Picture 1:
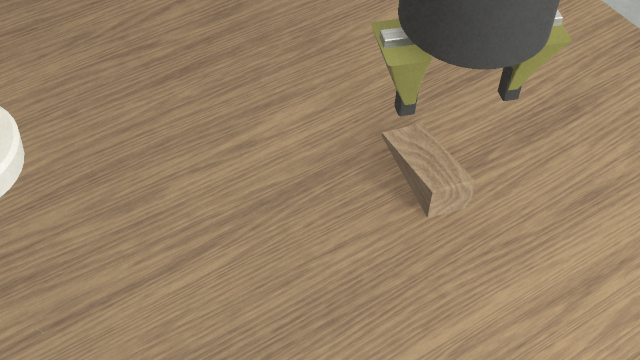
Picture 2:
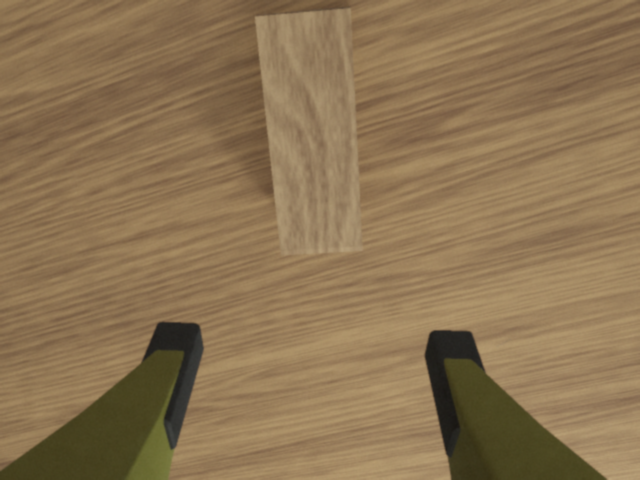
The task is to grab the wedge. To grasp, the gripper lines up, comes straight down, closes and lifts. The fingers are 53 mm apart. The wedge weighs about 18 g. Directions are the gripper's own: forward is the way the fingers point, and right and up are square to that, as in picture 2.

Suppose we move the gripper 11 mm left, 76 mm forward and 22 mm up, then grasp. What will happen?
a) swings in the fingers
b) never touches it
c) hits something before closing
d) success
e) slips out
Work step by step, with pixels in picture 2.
Open fingertips: (212, 126) and (366, 131)
Their height above the table: 5 mm
Way in: clear.
The fingers overlap it by 10 mm from their tips.
Width at the pads: 30 mm
Once gripped, the pads press on it about 10° from head-on.
Weight: about 18 g
Center of mass: (315, 162), 11 mm horizontally from the middle of where it's gripped
The pads can hold that.
Answer: d

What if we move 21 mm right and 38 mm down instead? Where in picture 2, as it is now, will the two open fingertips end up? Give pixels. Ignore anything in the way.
(292, 433) and (479, 438)

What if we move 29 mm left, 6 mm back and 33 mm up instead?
(19, 230) and (304, 239)
